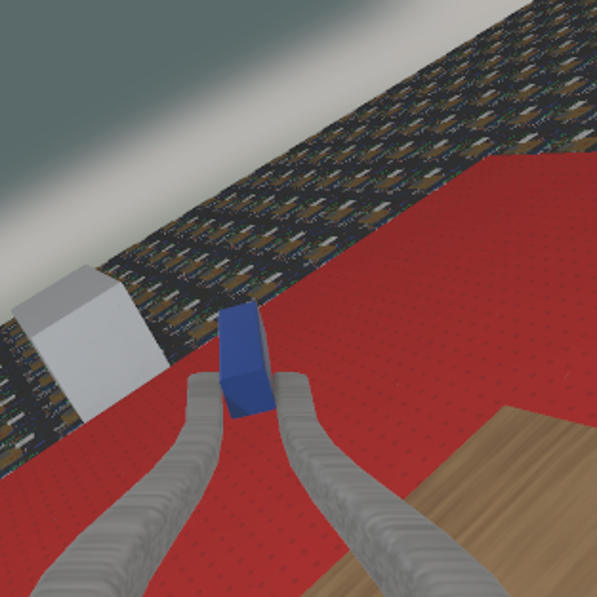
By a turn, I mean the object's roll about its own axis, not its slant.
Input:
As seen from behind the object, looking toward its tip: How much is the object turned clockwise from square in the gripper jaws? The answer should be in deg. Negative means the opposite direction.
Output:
-16
